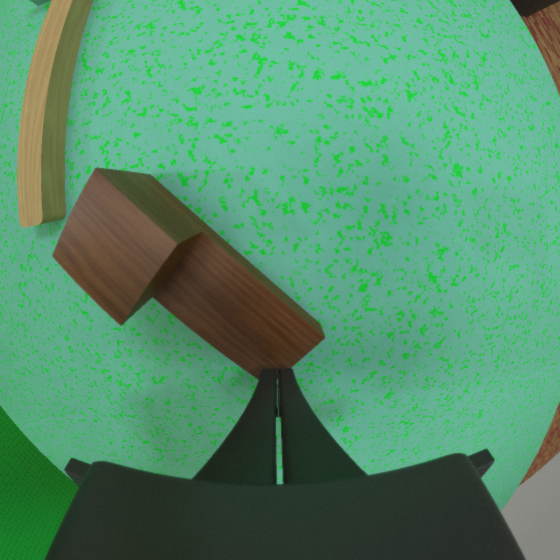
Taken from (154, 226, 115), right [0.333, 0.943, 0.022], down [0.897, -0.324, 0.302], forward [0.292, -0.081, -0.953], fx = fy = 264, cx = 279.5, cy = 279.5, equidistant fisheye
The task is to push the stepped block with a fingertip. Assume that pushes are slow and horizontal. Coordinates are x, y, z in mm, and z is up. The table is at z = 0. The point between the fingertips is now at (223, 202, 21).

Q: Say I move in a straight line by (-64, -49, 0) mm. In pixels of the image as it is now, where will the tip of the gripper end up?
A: (116, 278)

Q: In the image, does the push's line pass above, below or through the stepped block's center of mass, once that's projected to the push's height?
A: Below it

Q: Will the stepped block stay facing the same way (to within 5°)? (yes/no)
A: no

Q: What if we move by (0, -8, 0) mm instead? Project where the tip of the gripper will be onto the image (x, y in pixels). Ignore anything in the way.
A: (259, 378)
